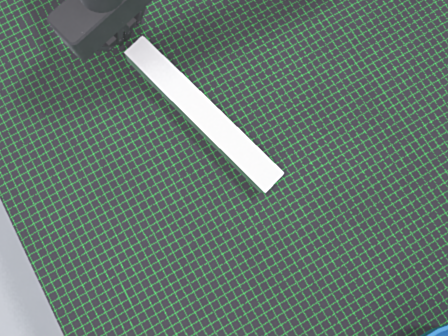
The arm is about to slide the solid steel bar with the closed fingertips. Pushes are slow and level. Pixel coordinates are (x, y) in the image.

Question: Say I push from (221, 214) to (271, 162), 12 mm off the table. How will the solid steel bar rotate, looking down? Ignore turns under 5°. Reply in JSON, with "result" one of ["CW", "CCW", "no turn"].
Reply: {"result": "CCW"}
